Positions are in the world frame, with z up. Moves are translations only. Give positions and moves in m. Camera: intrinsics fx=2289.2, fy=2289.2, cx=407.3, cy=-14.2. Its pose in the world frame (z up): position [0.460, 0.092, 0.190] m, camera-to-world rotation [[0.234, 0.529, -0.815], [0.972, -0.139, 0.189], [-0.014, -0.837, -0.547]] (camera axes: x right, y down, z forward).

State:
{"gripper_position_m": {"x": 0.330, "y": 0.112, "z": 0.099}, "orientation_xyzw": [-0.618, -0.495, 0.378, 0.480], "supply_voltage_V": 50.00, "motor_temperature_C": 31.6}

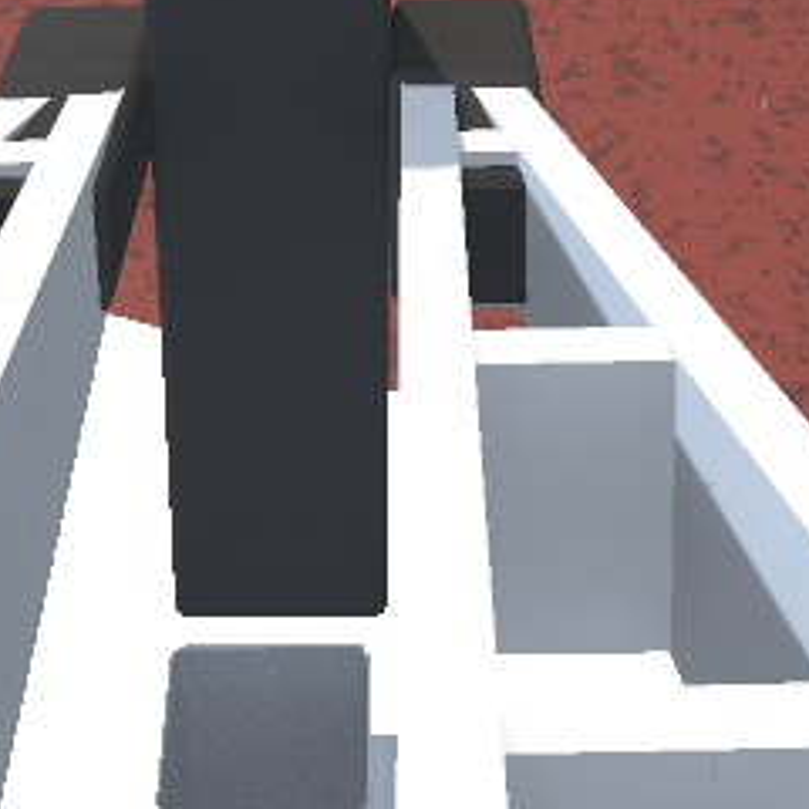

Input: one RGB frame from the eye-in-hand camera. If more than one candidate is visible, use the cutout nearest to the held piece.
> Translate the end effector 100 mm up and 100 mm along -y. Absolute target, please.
{"x": 0.330, "y": 0.012, "z": 0.199}
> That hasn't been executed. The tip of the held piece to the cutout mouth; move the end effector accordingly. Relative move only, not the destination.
{"x": 0.003, "y": -0.003, "z": -0.017}
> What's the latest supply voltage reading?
50.00 V
